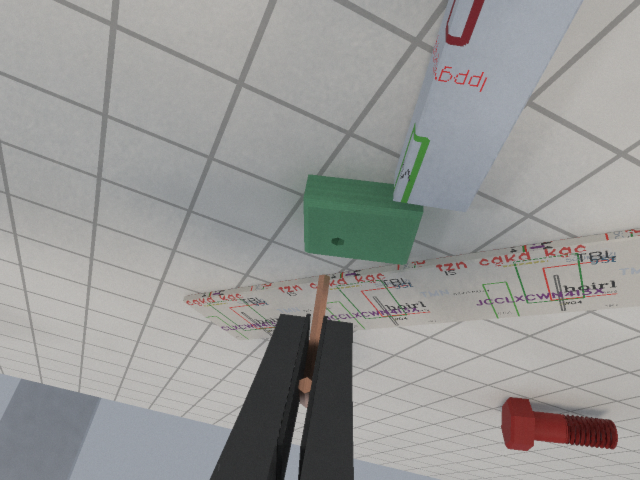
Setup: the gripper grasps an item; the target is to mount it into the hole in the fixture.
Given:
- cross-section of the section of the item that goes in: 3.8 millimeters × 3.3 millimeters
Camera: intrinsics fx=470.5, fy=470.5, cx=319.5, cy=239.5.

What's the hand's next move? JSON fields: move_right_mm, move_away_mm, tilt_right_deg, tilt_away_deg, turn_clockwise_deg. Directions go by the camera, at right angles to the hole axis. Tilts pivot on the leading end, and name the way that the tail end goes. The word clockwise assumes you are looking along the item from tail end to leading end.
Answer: {"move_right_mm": 2.4, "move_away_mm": -1.8, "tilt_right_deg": 0, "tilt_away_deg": -2, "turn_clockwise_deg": 1}
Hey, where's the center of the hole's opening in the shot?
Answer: [337, 241]
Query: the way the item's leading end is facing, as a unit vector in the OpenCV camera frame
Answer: [0.13, -0.84, 0.53]
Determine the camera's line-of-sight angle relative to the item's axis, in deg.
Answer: 62
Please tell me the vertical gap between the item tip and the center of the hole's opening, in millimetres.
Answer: 11.9
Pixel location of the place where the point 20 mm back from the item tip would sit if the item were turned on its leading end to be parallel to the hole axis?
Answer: [315, 340]
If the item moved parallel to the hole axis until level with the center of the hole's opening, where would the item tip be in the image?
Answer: [329, 243]
